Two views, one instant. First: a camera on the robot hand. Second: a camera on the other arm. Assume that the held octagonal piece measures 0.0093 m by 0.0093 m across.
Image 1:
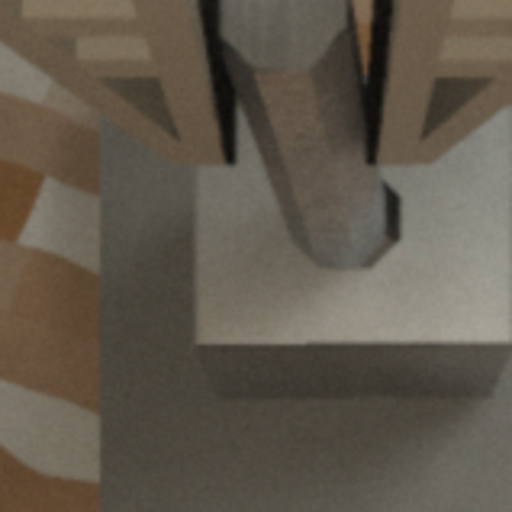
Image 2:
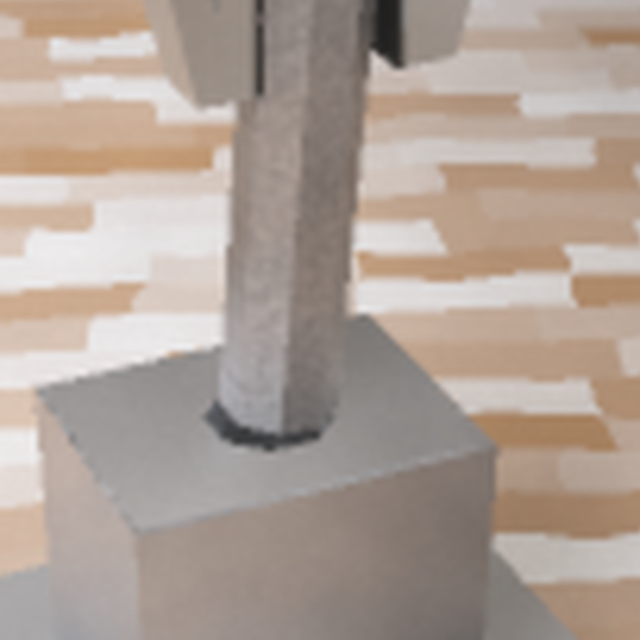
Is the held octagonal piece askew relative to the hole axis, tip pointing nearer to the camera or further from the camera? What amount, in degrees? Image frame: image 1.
0 degrees

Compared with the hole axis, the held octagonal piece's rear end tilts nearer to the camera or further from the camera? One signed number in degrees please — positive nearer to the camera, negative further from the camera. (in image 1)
0

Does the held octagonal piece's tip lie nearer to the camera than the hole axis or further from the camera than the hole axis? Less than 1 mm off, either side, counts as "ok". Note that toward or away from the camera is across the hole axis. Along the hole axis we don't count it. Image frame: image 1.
ok

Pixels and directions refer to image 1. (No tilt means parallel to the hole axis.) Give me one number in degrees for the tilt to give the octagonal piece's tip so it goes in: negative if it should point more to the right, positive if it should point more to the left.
+4°

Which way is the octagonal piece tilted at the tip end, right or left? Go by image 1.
Right
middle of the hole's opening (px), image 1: (349, 218)
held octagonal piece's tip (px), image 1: (338, 221)
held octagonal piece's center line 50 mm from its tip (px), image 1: (285, 19)
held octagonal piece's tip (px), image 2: (278, 405)
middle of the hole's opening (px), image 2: (269, 416)
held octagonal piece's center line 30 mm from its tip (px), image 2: (303, 63)
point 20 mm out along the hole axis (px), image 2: (268, 197)
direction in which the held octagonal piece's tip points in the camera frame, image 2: [-0.06, 0.81, 0.59]
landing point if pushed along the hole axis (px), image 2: (278, 410)
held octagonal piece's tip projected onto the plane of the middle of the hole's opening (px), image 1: (339, 223)

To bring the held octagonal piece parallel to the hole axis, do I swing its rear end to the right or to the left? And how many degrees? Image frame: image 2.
left, 4 degrees

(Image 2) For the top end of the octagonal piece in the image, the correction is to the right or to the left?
left
